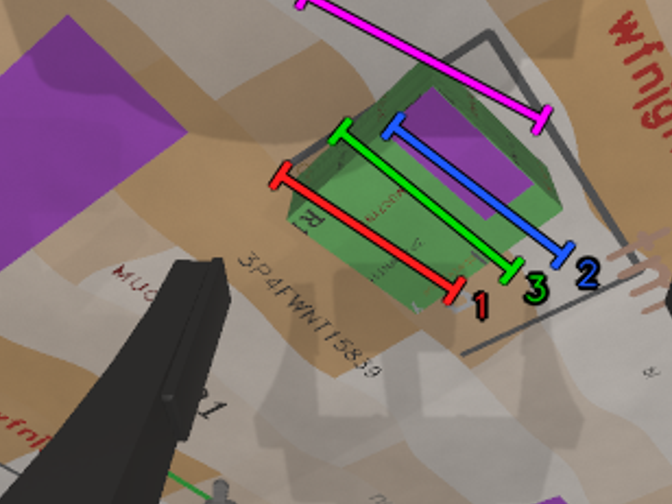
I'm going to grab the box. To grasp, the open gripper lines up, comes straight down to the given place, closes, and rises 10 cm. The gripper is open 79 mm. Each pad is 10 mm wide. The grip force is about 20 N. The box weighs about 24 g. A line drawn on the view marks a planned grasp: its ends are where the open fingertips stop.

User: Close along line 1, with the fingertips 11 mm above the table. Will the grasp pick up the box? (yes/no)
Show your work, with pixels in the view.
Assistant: Open fingertips: (280, 175) and (454, 290)
Way in: clear.
The fingers overlap it by 14 mm from their tips.
Width at the pads: 59 mm
Once gripped, the pads press on it head-on.
Weight: about 24 g
Center of mass: (422, 192), 27 mm horizontally from the middle of where it's gripped
The pads can hold that.
Answer: yes
